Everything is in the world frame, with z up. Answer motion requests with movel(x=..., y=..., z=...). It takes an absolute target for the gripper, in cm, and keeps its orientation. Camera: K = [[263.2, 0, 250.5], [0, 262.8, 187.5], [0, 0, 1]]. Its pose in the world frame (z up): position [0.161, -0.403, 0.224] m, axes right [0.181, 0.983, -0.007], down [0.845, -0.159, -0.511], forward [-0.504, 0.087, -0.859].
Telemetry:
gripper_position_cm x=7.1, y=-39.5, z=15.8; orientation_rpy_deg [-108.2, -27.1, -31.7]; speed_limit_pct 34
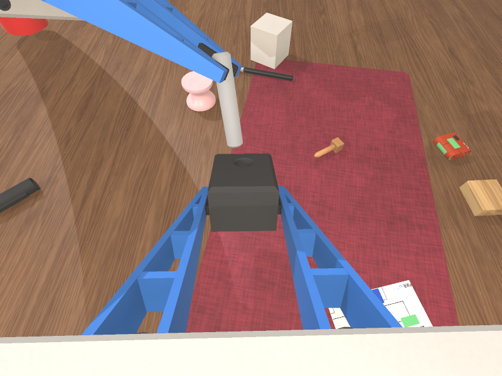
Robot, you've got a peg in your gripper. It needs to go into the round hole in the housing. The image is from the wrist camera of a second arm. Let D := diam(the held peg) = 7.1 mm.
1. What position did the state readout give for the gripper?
x=7.1, y=-39.5, z=15.8
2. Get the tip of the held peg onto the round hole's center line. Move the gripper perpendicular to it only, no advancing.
movel(x=7.3, y=-39.1, z=15.8)
